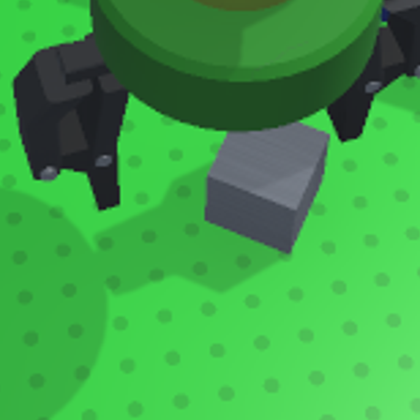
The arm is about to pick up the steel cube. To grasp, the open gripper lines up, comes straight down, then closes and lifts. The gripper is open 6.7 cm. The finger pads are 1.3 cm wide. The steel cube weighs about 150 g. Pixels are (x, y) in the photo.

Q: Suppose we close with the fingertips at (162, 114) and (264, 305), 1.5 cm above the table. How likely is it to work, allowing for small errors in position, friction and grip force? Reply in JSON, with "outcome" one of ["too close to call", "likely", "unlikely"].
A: {"outcome": "unlikely"}
